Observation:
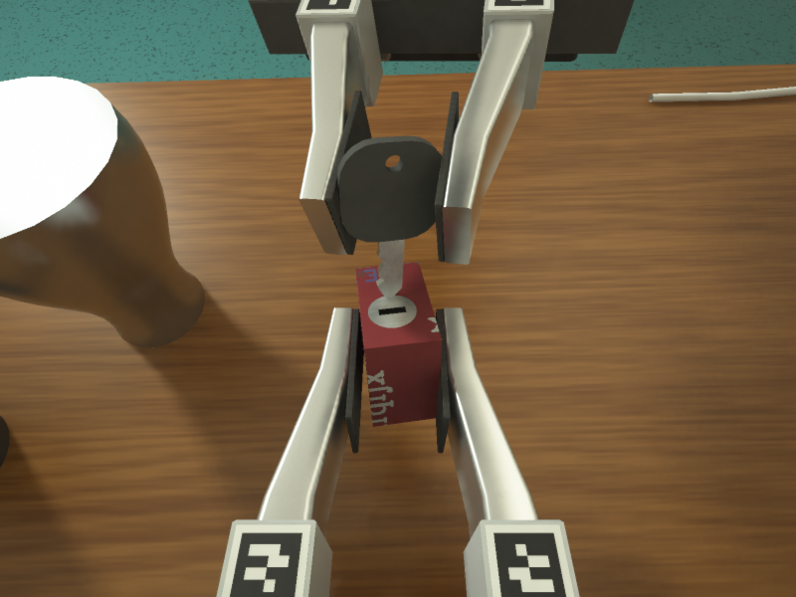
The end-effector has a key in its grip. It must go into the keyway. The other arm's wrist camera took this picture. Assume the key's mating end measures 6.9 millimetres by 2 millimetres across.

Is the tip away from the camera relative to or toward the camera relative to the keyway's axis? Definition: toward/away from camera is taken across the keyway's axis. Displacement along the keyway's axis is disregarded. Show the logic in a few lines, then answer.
Tip at (388, 295), keyway at (392, 311)
Gap along the axis ≈ 0.2 mm
Pushed straight in, it lands at (388, 295)
Its miss has a component of 15.2 px away from the camera
Scale that way ≈ 2.44 px/mm
Offset = 15.2 / 2.44 = 6.2 mm
Final answer: away
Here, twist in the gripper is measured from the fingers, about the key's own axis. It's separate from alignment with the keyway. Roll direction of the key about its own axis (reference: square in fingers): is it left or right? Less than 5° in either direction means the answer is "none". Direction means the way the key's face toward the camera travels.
right
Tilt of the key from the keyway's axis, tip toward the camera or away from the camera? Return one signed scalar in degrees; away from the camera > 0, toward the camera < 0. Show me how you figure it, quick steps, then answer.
Tip at (388, 295)
30 mm back along its center line: (391, 196)
If it were straight, that would be at (383, 196)
The difference has a component of 0.6 px away from the camera
At about 2.07 px/mm, that's 0.6 / 2.07 = 0.3 mm
Its rear end leans asin(0.3 / 30) = 1° that way, so its tip points toward the camera
Final answer: -1
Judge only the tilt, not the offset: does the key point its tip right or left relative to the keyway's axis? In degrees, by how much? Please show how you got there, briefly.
Tip at (388, 295)
30 mm back along its center line: (391, 196)
If it were straight, that would be at (383, 196)
The difference has a component of 8.2 px right
At about 4.29 px/mm, that's 8.2 / 4.29 = 1.9 mm
Its rear end leans asin(1.9 / 30) = 4° that way, so its tip points left
Final answer: 4° left
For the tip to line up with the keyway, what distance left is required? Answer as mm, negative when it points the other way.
-0.8
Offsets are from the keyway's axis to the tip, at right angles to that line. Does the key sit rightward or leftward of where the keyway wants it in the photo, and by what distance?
Leftward, 0.8 mm
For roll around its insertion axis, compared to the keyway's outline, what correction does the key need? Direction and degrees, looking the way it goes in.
Clockwise 6°
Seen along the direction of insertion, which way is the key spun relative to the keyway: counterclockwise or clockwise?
It's spun counterclockwise.
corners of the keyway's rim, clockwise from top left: (378, 309), (405, 306), (406, 312), (379, 315)
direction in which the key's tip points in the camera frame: [-0.04, 0.77, 0.64]
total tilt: 4°
